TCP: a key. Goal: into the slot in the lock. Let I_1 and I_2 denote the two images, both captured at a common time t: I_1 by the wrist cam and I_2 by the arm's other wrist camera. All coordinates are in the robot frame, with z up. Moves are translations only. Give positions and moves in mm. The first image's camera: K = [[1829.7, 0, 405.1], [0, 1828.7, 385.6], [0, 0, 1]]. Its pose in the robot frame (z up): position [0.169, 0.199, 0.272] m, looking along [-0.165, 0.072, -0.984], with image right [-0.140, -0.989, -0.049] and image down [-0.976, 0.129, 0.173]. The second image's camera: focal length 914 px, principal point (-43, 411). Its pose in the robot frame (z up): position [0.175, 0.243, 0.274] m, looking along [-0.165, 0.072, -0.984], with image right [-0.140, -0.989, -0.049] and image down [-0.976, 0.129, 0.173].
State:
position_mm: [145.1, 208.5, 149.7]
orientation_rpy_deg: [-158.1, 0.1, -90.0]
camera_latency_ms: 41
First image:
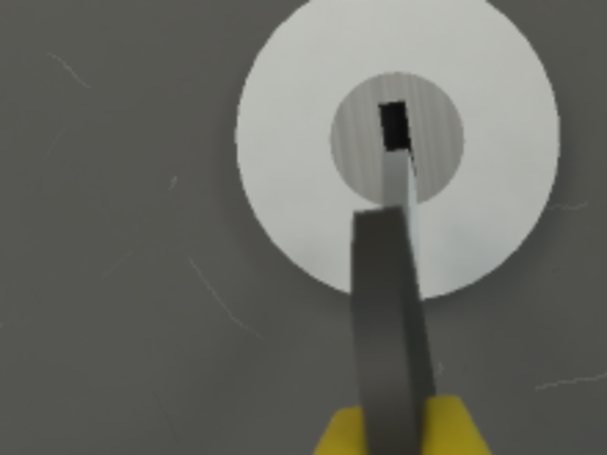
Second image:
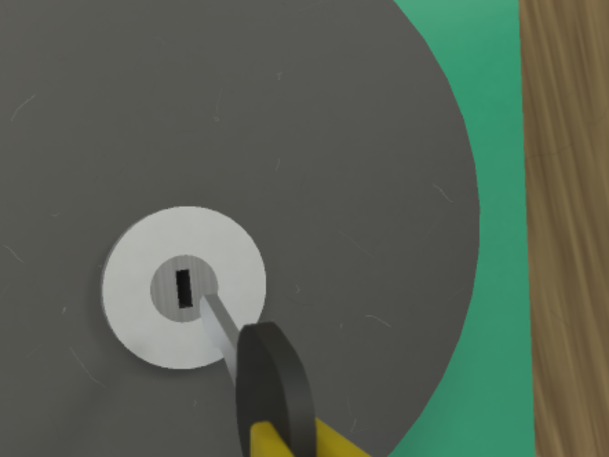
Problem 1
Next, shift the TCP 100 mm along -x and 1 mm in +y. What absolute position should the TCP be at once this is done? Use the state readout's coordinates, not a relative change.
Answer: [45.1, 209.5, 149.7]
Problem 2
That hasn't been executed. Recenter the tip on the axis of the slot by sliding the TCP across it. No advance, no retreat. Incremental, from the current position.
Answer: [2.4, 0.8, 0.0]
